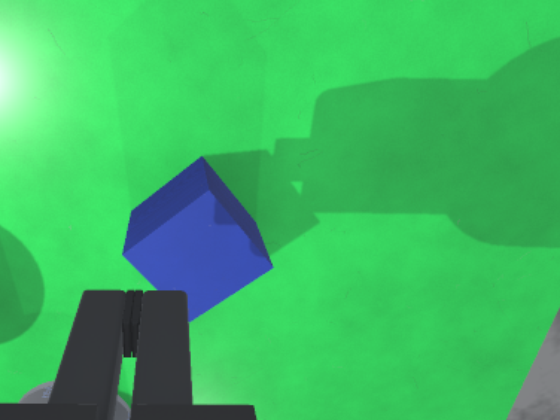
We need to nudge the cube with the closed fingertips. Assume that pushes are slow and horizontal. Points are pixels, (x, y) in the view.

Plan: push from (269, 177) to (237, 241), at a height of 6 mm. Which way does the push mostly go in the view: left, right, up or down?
down

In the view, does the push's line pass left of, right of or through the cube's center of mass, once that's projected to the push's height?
Right of it

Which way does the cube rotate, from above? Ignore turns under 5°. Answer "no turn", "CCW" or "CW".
CW
